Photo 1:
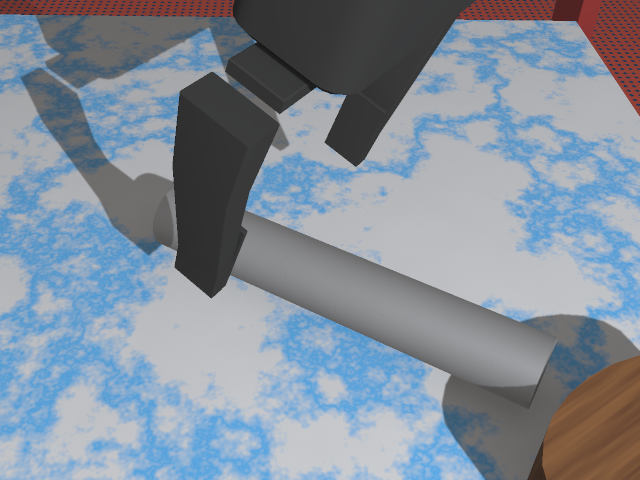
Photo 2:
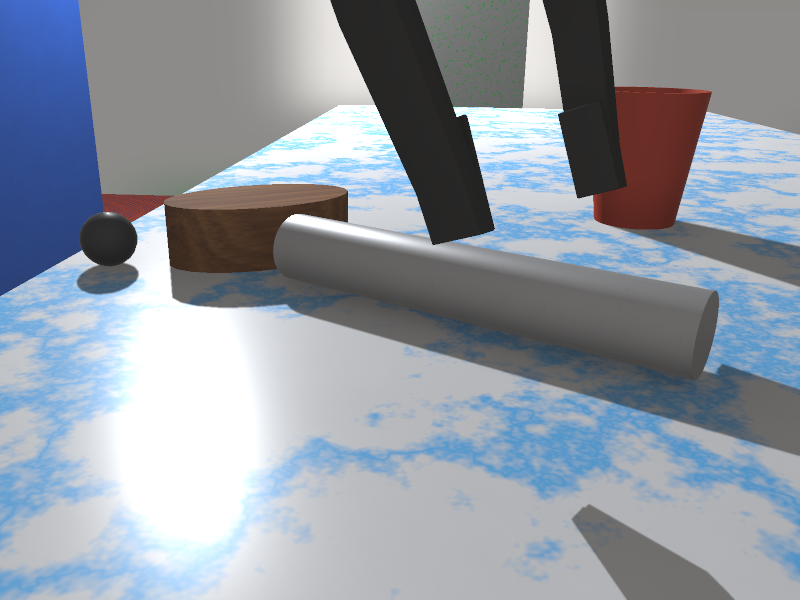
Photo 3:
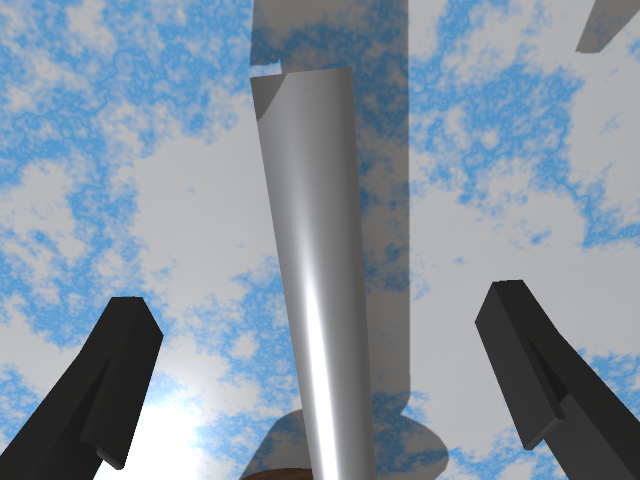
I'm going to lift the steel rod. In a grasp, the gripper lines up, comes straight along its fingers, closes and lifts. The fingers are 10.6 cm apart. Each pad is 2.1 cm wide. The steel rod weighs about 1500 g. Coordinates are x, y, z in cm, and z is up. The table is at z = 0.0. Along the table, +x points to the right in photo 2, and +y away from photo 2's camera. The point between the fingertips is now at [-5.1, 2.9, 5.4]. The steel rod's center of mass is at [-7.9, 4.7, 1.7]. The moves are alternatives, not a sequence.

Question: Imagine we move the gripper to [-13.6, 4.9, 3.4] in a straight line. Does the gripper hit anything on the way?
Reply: No.

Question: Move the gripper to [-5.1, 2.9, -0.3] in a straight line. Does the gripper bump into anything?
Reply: Yes.

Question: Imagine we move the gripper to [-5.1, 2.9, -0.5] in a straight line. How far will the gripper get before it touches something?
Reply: About 5.1 cm
